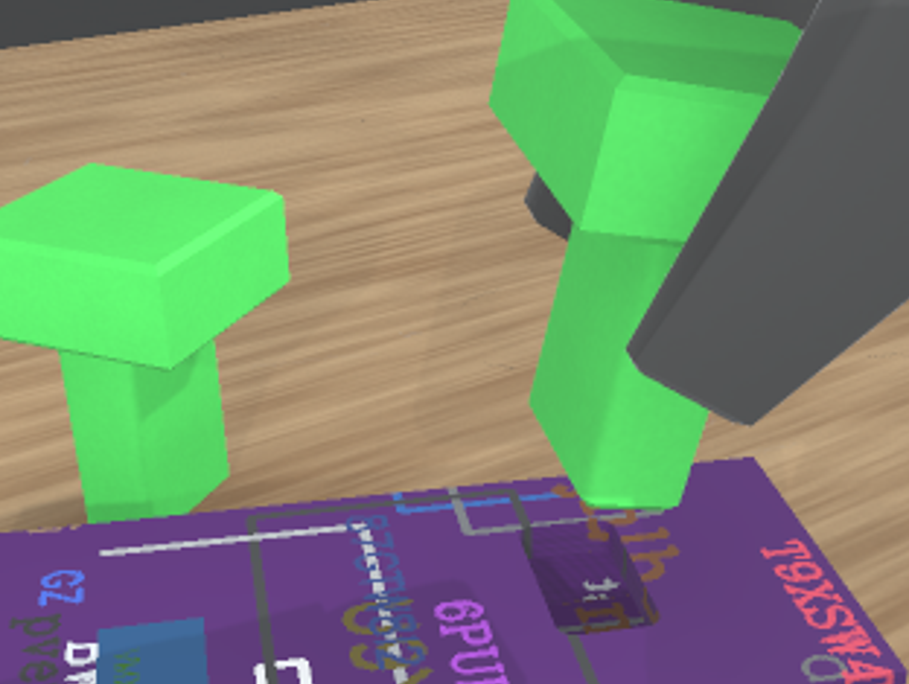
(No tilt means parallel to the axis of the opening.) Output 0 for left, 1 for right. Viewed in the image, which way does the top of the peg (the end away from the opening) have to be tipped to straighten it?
0
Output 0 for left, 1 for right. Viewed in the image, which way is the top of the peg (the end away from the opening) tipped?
1
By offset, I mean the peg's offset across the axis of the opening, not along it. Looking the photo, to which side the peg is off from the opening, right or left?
Right
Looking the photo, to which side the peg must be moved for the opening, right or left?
Left
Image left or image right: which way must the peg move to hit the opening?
Image left
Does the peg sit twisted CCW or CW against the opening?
It sits twisted 3.7° CCW.
